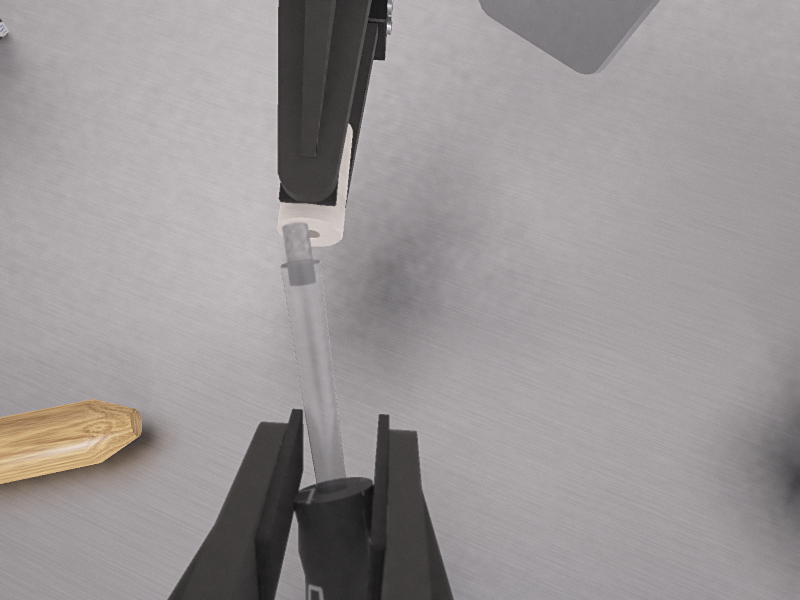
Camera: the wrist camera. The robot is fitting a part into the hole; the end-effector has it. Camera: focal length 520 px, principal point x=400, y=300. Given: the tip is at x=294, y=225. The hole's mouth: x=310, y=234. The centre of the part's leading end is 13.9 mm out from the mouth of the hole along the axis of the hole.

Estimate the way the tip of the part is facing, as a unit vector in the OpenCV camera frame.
[-0.16, -0.98, 0.08]

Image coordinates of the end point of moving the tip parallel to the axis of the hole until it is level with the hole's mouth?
x=305, y=146

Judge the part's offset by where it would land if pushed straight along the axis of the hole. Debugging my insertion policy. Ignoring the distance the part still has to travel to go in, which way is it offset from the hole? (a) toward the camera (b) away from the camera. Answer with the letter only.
a

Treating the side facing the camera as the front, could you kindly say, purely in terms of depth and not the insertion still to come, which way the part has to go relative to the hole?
Toward the back

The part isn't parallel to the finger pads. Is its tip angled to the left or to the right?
left

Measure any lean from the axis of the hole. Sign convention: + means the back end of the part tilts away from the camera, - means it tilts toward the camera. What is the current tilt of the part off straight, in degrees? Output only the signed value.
+10
